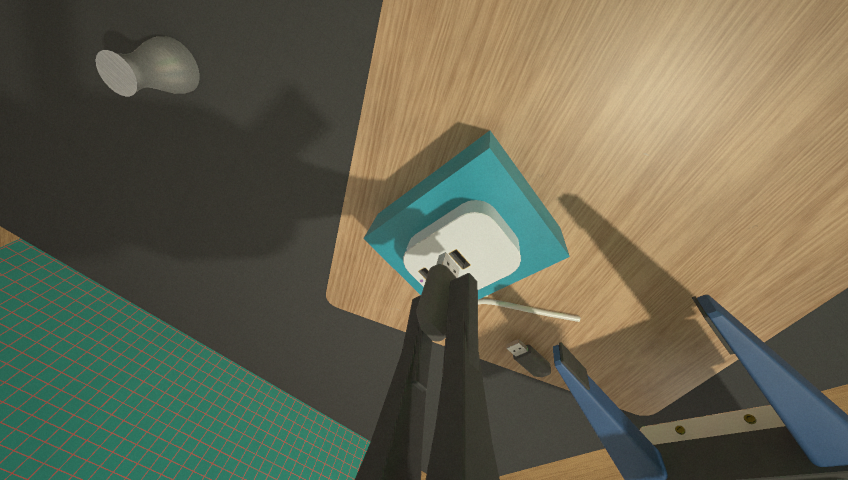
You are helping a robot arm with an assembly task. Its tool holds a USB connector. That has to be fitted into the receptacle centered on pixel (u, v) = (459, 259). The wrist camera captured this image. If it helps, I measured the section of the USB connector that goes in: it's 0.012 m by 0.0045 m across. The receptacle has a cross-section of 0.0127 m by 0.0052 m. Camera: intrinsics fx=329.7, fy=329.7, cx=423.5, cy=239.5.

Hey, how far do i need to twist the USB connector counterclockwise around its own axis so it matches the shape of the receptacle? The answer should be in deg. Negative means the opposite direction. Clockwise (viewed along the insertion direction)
3
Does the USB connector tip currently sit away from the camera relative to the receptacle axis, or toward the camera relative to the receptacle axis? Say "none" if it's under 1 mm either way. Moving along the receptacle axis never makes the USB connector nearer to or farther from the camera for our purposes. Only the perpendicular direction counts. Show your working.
Tip at (449, 261), receptacle at (459, 259)
Gap along the axis ≈ 13.8 mm
Pushed straight in, it lands at (452, 246)
Its miss has a component of 12.0 px toward the camera
Scale that way ≈ 1.52 px/mm
Offset = 12.0 / 1.52 = 7.9 mm
Answer: Toward
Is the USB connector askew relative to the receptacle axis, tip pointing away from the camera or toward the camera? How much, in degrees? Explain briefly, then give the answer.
Tip at (449, 261)
30 mm back along its center line: (438, 306)
If it were straight, that would be at (441, 305)
The difference has a component of 1.9 px away from the camera
At about 1.71 px/mm, that's 1.9 / 1.71 = 1.1 mm
Its back end leans asin(1.1 / 30) = 2° that way, so its tip points toward the camera
Answer: Toward, 2°
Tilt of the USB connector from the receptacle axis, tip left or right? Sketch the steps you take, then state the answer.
Tip at (449, 261)
30 mm back along its center line: (438, 306)
If it were straight, that would be at (441, 305)
The difference has a component of 2.6 px left
At about 2.4 px/mm, that's 2.6 / 2.4 = 1.1 mm
Its back end leans asin(1.1 / 30) = 2° that way, so its tip points right
Answer: Right
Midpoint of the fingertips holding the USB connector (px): (443, 290)
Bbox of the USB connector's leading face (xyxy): [438, 251, 460, 271]
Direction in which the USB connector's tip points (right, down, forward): [0.21, -0.57, 0.79]
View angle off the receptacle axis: 37°
